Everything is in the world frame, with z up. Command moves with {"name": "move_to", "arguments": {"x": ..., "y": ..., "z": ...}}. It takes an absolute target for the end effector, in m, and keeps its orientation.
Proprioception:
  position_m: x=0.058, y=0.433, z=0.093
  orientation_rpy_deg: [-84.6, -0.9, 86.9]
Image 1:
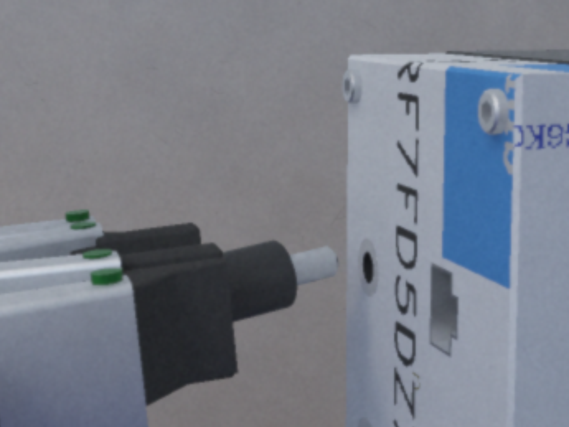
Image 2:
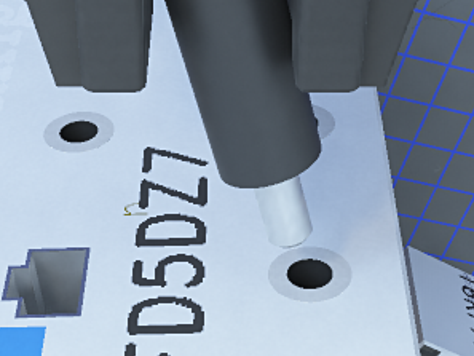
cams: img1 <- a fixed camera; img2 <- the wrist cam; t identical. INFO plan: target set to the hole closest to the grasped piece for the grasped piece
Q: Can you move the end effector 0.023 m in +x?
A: {"name": "move_to", "arguments": {"x": 0.081, "y": 0.433, "z": 0.093}}
